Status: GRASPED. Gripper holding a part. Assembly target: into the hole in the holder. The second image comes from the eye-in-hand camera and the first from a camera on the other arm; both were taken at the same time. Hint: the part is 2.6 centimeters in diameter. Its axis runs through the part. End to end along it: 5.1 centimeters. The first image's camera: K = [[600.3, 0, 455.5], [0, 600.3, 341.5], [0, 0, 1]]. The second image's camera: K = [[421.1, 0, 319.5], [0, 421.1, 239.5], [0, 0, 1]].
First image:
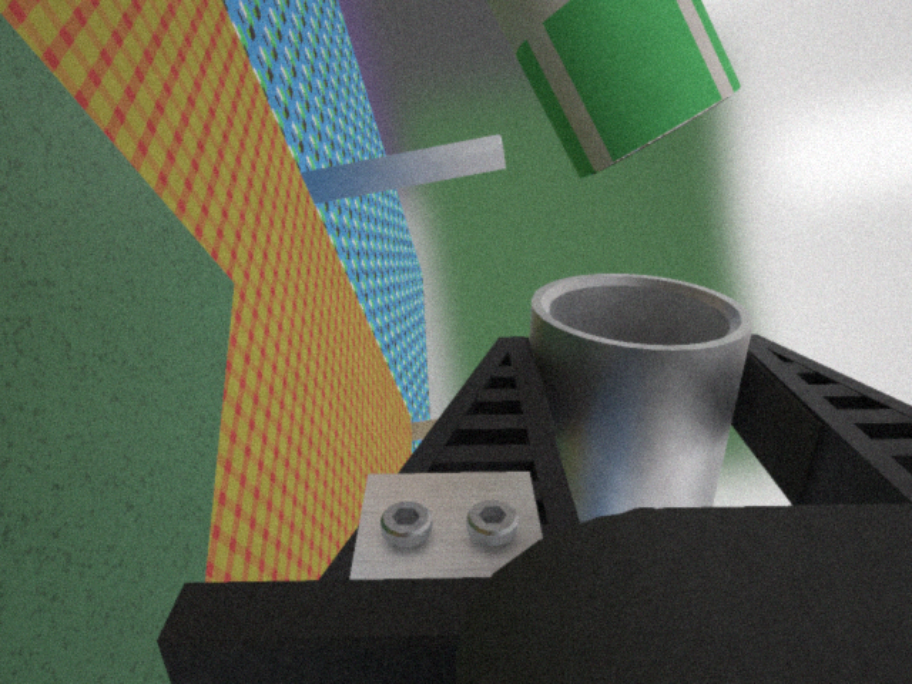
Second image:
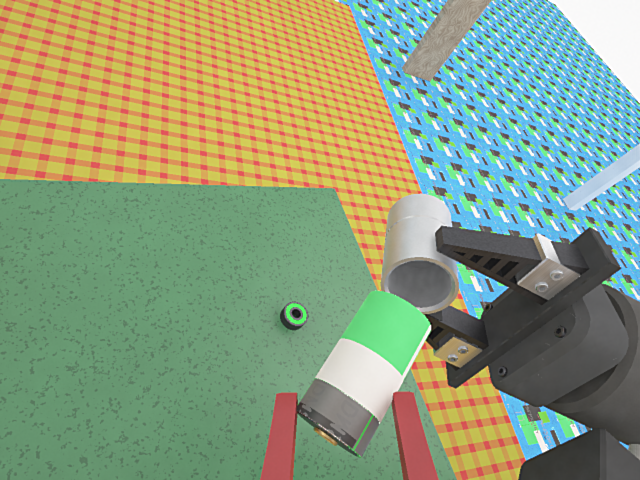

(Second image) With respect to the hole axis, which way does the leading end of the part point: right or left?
right
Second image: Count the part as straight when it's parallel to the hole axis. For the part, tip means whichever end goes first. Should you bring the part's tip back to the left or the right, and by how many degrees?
The left, 26°
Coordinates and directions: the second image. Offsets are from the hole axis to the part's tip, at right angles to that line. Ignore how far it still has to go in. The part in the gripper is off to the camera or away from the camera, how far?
To the camera, 8.7 mm.
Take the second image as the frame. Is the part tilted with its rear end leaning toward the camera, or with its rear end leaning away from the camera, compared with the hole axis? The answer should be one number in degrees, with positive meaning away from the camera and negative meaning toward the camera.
20
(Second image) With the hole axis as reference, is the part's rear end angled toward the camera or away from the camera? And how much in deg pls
away, 20 deg
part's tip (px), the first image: [656, 136]
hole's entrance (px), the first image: [637, 305]
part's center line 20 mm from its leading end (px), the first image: [597, 15]
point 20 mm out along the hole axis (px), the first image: [655, 172]
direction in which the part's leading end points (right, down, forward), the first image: [0.50, 0.85, 0.17]
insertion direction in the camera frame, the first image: [0.00, 0.91, 0.41]
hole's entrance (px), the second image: [419, 287]
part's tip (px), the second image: [399, 311]
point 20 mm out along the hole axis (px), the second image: [419, 321]
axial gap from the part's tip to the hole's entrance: 23.8 mm
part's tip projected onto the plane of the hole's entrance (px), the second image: [401, 270]
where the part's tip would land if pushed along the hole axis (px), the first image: [637, 282]
